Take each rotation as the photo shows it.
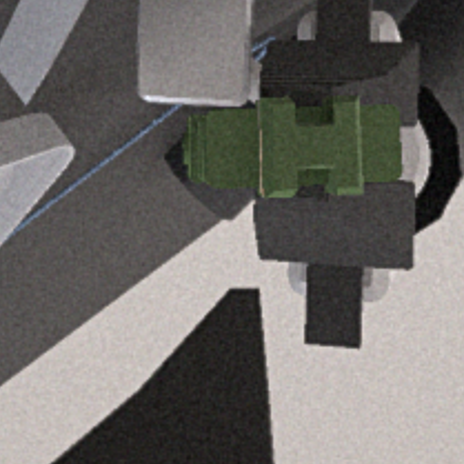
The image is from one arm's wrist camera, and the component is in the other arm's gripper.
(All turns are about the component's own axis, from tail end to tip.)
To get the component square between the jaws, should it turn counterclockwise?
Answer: No

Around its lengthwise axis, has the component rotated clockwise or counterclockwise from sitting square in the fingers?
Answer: Counterclockwise
